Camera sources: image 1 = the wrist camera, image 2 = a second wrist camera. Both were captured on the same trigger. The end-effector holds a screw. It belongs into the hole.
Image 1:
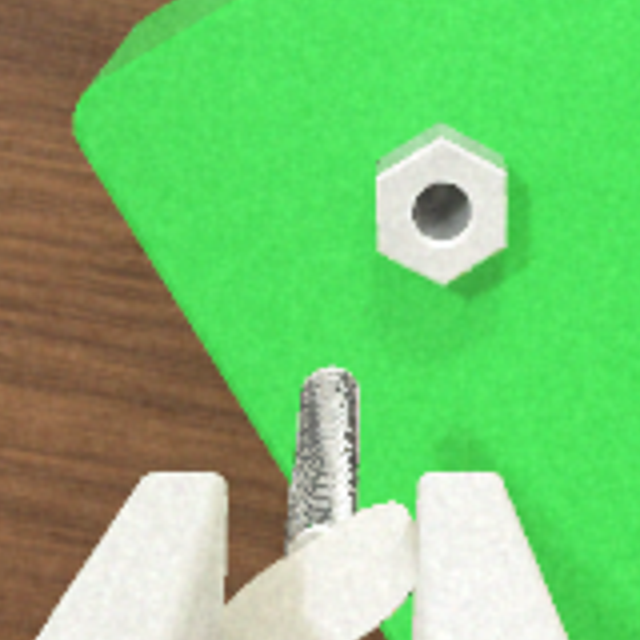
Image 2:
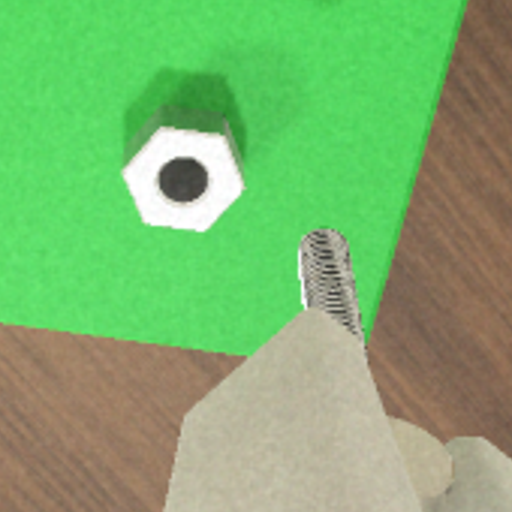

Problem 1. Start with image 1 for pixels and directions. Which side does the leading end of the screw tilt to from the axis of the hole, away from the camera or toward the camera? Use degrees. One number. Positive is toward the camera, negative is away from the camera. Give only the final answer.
0

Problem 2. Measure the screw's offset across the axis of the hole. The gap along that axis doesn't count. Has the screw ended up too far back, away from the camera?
Yes

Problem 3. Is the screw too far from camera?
Yes
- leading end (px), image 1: [330, 395]
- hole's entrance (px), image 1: [442, 213]
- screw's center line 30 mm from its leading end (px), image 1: [319, 567]
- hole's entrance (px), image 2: [183, 182]
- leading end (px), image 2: [322, 248]
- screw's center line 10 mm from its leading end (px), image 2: [330, 301]
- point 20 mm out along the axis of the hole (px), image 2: [183, 276]
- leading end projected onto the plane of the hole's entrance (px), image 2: [310, 169]
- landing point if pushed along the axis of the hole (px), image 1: [337, 323]
